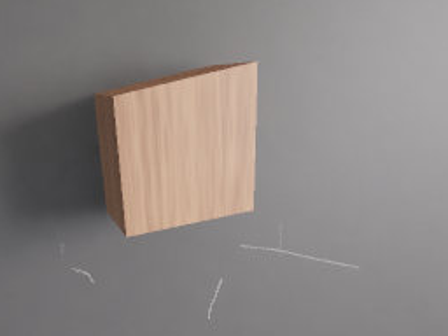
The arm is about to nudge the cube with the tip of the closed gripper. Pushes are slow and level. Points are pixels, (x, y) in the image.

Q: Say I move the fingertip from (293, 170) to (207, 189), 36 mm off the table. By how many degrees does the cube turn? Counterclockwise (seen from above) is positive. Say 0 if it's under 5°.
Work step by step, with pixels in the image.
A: In the image, it goes mostly left.
The center of mass is at (169, 149). Projected to the push's height, it's at (177, 152).
The push's line passes below the center of mass.
Pushing left, below the center of mass, turns it clockwise.
Answer: -27
